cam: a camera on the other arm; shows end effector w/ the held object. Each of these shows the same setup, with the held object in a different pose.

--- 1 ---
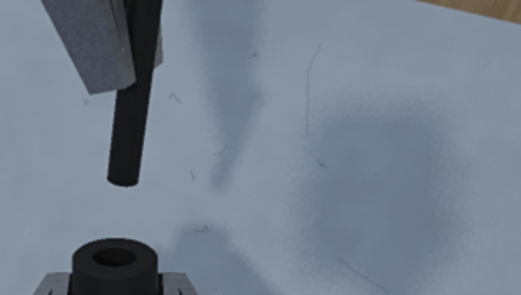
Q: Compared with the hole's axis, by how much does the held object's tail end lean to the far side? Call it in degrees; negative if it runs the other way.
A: -3
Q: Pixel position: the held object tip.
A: (122, 179)
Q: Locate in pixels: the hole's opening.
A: (114, 256)
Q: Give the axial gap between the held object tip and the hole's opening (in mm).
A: 11.9

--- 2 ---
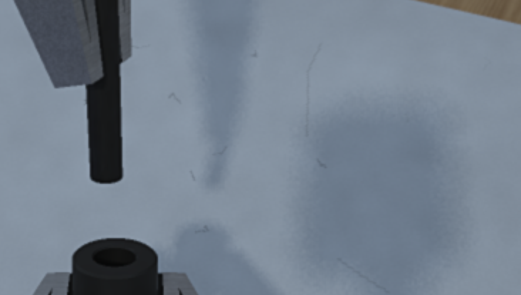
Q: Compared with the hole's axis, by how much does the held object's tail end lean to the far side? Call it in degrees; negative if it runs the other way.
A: -2
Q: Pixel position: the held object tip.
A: (106, 176)
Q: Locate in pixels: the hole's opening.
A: (114, 256)
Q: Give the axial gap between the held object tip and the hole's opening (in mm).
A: 13.9
